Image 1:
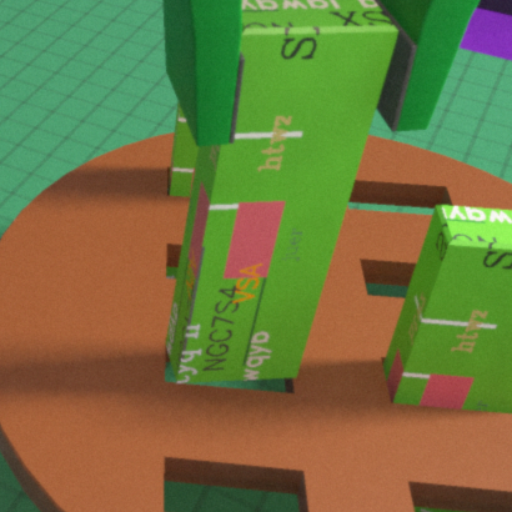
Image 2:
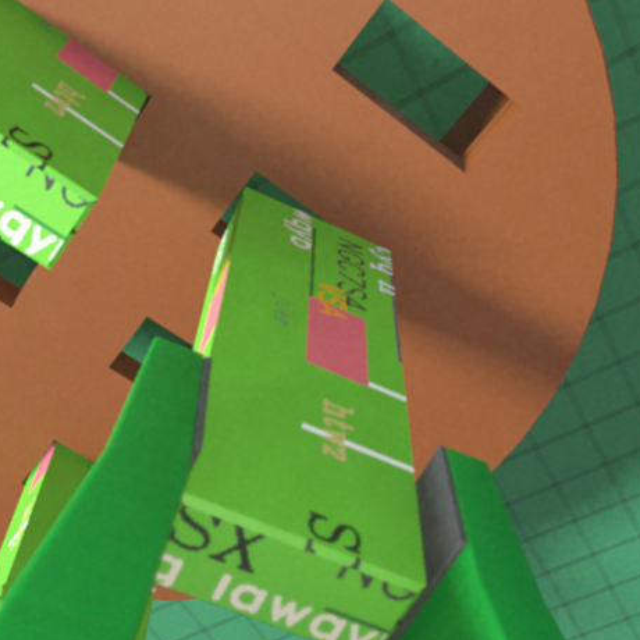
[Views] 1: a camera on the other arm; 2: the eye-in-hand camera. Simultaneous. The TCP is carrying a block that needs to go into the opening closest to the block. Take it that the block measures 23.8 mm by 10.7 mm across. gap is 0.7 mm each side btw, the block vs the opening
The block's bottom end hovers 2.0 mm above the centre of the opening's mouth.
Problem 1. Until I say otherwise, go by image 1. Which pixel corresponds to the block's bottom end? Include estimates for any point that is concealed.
[229, 362]
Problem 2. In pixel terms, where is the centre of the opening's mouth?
[228, 364]
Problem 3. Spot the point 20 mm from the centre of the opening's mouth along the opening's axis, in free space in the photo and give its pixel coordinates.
[241, 292]
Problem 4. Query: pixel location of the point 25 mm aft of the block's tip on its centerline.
[250, 268]
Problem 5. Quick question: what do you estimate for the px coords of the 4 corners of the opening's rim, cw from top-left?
[165, 337], [289, 348], [294, 393], [164, 381]
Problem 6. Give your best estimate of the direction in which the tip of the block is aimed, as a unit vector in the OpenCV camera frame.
[-0.02, 0.78, 0.62]
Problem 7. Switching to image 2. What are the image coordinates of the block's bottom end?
[304, 247]
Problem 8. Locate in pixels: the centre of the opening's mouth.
[299, 248]
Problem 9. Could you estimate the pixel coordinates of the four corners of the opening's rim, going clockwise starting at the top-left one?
[255, 170], [386, 264], [339, 319], [210, 231]
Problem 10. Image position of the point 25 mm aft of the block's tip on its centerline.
[298, 322]
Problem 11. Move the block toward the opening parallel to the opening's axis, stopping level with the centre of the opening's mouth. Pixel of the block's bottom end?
[304, 242]
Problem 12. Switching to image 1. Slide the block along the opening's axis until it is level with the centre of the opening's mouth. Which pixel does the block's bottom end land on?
[228, 369]
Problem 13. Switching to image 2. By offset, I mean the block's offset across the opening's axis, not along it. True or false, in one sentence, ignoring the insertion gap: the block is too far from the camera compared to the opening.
False, it is not too far from the camera.
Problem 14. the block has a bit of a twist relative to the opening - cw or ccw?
ccw
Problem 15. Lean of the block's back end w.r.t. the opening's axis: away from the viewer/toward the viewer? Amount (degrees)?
1° toward
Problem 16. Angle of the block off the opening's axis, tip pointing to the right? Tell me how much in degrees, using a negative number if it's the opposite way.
1
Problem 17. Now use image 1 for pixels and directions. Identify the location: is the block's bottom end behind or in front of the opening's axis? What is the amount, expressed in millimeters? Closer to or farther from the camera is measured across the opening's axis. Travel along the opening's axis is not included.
1 mm in front
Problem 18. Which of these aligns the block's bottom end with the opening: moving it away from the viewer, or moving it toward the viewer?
away
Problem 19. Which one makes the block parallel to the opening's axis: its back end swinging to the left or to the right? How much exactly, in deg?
2° left
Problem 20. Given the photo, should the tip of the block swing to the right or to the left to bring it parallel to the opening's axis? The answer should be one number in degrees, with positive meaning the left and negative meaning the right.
-2
